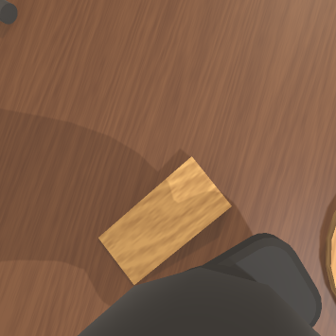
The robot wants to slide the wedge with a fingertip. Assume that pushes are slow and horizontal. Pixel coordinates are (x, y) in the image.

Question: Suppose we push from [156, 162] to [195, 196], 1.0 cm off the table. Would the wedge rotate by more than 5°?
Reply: Yes.
